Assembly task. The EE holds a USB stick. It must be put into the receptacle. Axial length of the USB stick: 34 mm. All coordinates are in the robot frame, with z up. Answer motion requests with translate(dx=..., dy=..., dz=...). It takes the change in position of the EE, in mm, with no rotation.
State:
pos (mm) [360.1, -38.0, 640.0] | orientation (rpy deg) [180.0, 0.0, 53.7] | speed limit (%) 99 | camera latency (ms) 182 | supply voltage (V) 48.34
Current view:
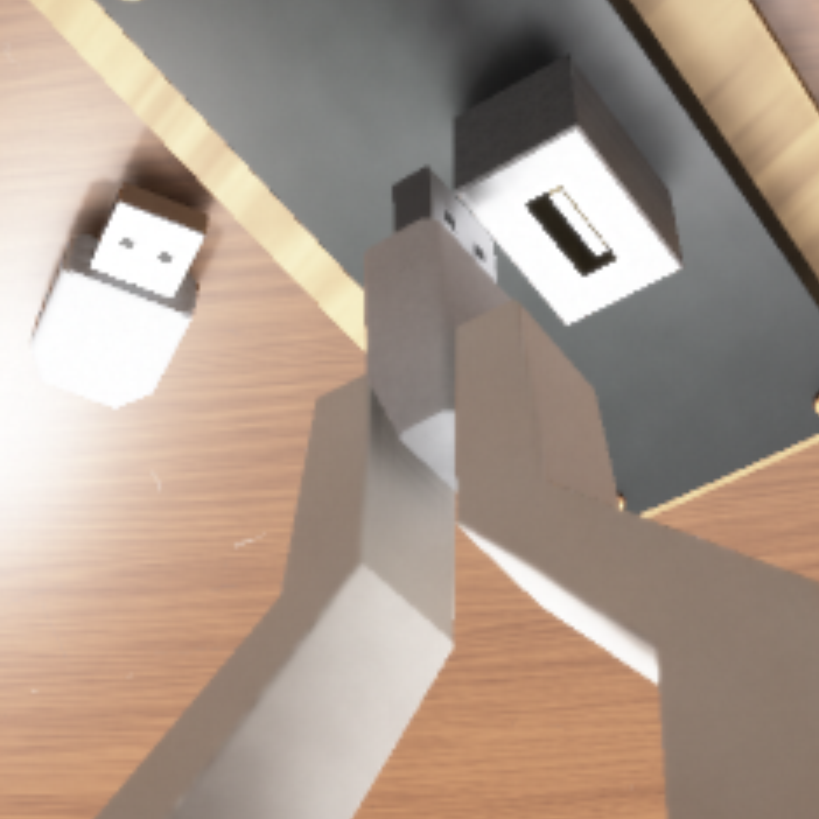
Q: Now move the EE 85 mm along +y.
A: translate(dx=0.0, dy=85.0, dz=0.0)
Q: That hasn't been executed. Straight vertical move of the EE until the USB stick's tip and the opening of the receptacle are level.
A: translate(dx=0.0, dy=0.0, dz=-3.5)
